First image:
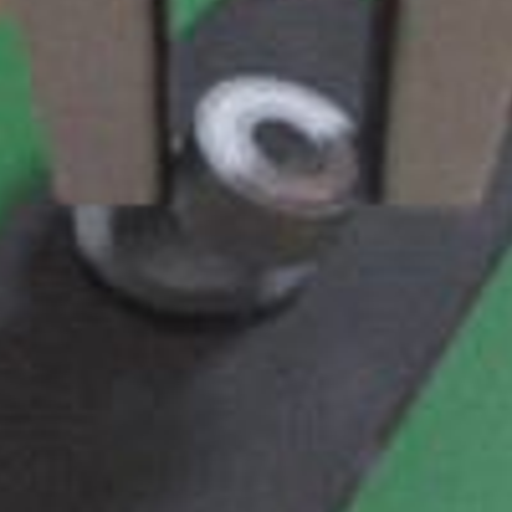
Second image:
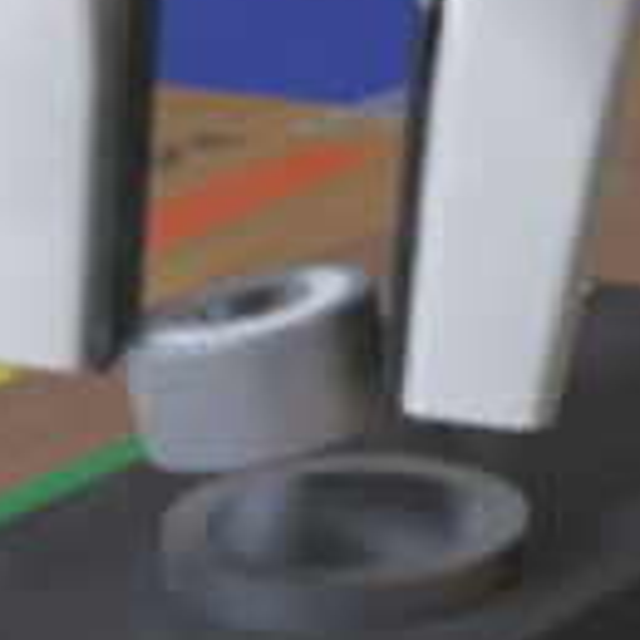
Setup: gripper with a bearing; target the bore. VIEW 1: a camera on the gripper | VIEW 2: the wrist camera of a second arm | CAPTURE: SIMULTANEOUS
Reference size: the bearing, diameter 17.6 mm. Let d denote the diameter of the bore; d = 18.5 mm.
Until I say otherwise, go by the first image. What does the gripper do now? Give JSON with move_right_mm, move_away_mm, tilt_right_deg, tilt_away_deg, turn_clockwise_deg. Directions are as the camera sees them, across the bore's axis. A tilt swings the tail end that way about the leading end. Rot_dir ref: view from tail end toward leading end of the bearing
{"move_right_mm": -5.1, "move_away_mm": 1.6, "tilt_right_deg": -11, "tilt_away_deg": -1, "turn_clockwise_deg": 0}
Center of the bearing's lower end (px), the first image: (254, 200)
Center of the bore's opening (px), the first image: (197, 221)
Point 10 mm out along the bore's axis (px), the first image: (209, 149)
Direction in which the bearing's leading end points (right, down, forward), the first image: [-0.31, 0.46, 0.83]
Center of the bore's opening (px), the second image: (344, 517)
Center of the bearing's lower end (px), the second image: (273, 421)
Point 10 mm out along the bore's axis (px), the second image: (337, 374)
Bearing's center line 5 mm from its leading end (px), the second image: (255, 351)
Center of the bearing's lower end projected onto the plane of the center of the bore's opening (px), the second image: (278, 503)
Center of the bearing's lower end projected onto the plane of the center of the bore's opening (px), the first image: (246, 242)
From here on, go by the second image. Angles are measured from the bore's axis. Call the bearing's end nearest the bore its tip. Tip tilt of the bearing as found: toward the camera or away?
As found, the tip is tilted 2° toward the camera.
